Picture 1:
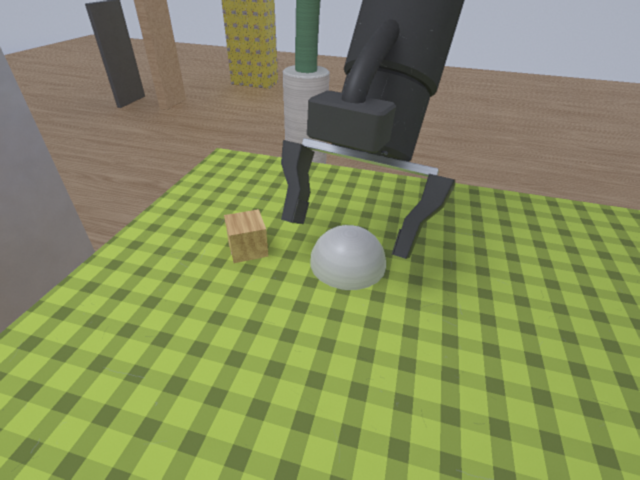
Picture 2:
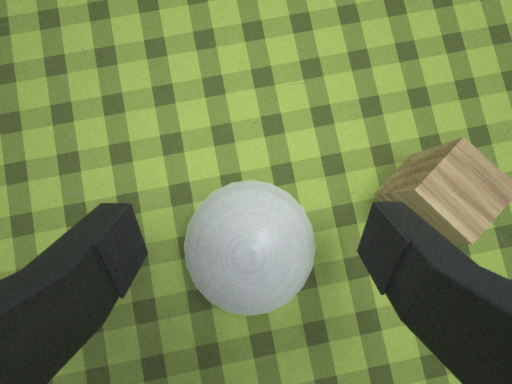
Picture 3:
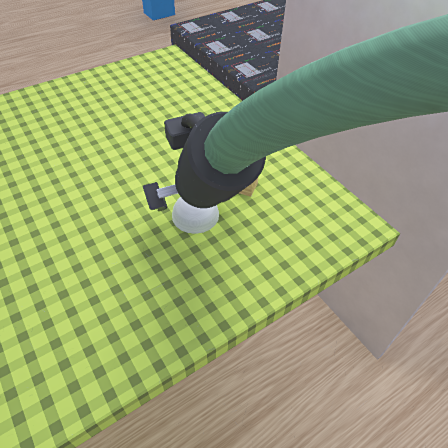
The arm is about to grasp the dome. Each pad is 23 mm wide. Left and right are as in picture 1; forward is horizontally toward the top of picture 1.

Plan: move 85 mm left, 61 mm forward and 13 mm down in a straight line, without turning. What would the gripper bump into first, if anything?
The dome
